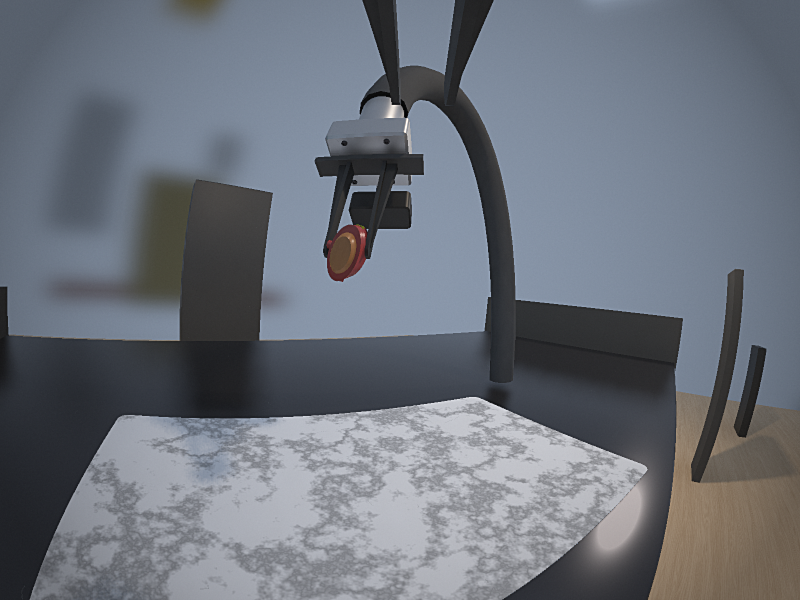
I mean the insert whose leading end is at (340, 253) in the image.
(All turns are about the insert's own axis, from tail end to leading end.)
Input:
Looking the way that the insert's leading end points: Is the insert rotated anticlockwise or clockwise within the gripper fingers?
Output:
Anticlockwise
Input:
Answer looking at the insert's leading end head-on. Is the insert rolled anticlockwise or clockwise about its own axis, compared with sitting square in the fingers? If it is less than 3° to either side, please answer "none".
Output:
Clockwise
